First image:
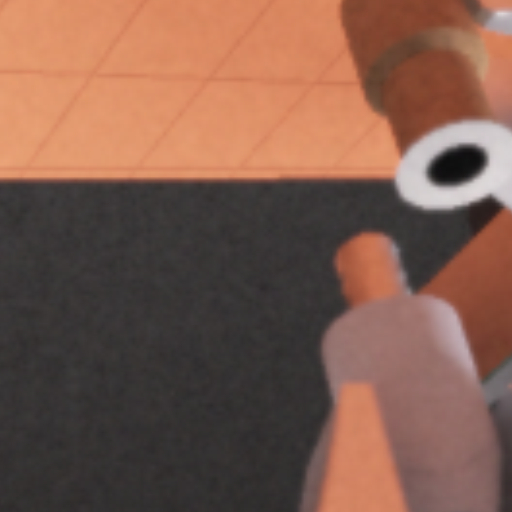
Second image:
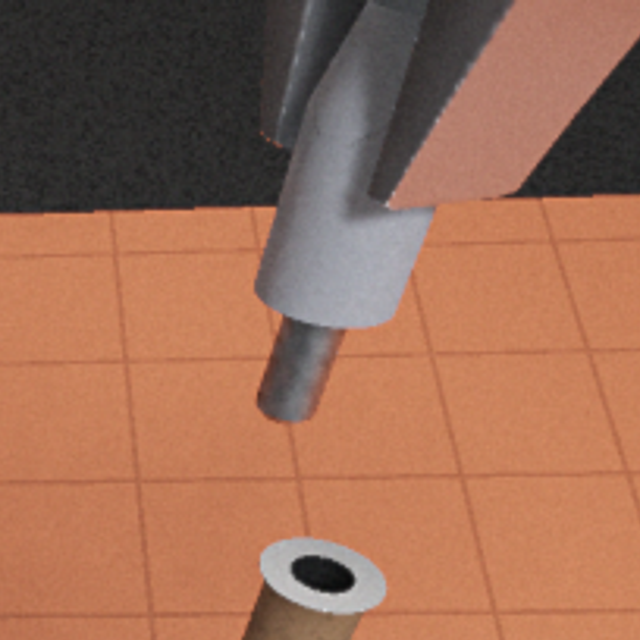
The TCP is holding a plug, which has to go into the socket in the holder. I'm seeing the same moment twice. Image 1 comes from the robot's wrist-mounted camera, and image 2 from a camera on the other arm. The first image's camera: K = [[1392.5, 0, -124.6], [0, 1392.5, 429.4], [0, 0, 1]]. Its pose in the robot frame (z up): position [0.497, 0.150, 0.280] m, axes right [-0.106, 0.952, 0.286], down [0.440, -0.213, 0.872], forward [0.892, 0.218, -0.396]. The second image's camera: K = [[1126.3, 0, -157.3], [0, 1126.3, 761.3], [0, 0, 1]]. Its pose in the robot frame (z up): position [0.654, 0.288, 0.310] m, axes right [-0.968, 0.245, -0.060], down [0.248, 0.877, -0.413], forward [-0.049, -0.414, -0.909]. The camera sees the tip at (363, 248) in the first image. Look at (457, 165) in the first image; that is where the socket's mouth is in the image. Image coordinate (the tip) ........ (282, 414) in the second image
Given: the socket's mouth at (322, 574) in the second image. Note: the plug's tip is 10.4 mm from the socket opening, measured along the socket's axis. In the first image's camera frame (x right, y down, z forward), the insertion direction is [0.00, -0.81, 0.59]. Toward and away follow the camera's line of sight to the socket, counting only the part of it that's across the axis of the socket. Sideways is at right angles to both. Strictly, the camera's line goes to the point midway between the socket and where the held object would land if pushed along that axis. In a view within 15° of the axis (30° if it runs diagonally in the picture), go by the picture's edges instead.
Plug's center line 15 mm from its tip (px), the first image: (399, 372)
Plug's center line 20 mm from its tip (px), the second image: (362, 185)
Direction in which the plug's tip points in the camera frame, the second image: [-0.04, 0.69, 0.72]
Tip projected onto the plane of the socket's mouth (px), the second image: (249, 510)
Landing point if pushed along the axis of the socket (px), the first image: (341, 171)
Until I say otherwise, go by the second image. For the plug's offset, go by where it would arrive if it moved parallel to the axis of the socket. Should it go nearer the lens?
Yes
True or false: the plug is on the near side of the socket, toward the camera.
False
